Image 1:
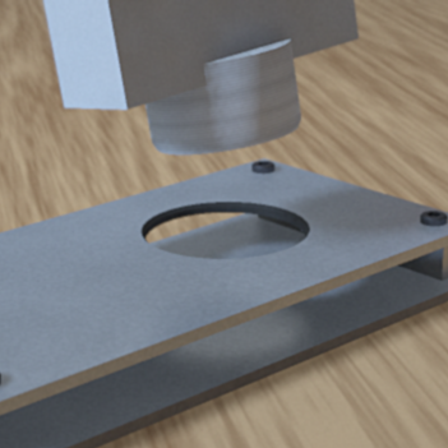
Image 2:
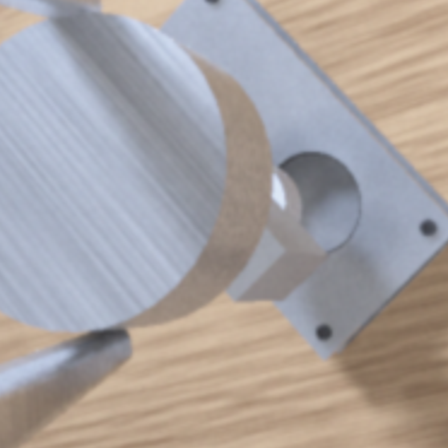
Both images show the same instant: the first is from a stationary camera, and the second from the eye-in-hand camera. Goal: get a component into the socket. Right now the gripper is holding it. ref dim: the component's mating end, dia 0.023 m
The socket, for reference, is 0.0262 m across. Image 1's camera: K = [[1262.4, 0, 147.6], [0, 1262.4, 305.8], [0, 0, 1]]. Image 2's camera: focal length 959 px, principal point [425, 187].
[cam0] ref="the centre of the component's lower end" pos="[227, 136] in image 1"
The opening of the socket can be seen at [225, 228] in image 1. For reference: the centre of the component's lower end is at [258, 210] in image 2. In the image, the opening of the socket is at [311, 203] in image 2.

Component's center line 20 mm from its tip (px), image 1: [206, 3]
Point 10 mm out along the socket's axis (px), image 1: [224, 169]
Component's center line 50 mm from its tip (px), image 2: [162, 188]
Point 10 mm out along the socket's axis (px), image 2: [296, 205]
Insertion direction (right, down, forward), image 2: [0.28, -0.04, 0.96]
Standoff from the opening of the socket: 17 mm
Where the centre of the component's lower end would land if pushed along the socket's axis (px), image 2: [288, 206]
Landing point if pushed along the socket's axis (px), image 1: [228, 243]

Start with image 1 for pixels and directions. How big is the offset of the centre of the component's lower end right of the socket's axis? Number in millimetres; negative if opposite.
0

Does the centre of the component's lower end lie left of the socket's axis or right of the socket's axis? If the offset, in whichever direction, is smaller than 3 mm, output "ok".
ok

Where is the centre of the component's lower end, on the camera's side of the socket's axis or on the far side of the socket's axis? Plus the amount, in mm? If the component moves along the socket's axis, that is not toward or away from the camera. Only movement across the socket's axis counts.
Camera's side, 7 mm

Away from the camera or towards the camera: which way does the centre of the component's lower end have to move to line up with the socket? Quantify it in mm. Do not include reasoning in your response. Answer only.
Away, 7 mm

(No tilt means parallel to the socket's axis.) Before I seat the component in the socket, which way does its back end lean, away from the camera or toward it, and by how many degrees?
Away from the camera, by 4.6 degrees.

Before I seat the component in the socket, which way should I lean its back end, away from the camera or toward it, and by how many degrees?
Toward the camera, by 4.6 degrees.

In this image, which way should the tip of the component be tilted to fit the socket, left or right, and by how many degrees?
Left, 8.2 degrees

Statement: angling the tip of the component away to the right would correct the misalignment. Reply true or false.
false

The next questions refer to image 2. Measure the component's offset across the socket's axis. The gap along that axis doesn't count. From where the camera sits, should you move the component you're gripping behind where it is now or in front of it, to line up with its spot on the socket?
In front

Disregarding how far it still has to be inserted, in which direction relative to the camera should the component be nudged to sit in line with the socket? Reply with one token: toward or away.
toward
